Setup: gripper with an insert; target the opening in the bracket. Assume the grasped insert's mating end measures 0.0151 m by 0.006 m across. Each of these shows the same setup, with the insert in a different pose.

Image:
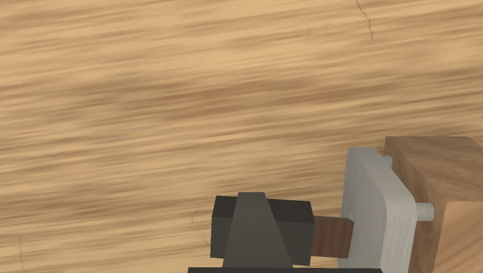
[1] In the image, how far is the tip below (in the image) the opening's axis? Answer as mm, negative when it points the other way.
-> 2
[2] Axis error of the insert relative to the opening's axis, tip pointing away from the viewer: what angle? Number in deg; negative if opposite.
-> 0
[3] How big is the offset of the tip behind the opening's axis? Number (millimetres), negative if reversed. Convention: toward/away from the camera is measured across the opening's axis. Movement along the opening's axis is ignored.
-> 0
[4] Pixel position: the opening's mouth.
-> (350, 230)
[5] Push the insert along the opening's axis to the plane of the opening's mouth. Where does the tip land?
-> (351, 235)
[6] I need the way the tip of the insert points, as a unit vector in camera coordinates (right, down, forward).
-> [1.00, 0.07, -0.02]

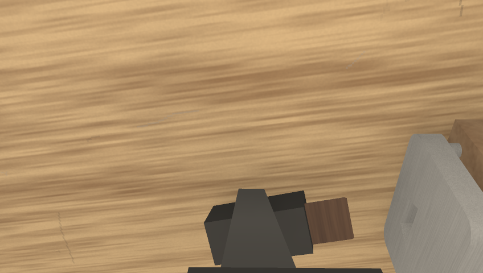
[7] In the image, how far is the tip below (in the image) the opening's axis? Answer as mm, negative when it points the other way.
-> -2
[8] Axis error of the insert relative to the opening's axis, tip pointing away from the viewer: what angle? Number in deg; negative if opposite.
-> -13
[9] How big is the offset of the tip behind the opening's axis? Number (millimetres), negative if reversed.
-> -1
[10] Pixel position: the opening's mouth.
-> (407, 219)
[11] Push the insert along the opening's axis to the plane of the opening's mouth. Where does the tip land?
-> (408, 214)
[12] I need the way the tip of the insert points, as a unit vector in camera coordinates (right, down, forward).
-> [0.96, -0.19, -0.20]
